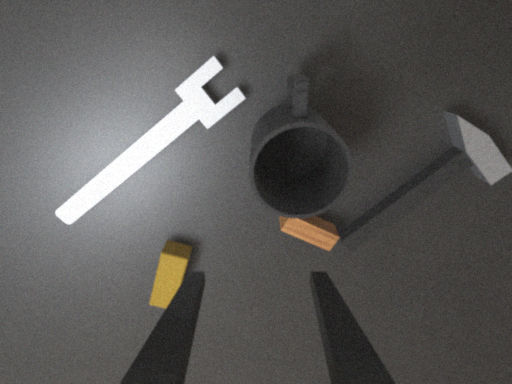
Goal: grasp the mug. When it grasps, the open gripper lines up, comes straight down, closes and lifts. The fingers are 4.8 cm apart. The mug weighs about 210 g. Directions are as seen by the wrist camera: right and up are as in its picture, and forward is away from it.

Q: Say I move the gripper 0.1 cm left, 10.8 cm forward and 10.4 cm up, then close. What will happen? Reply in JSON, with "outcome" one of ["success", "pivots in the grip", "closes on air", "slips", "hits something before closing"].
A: {"outcome": "hits something before closing"}

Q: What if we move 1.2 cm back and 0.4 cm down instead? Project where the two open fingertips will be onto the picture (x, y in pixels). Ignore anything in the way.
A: (199, 293) and (315, 293)

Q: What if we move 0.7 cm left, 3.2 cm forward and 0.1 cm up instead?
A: (201, 259) and (287, 259)
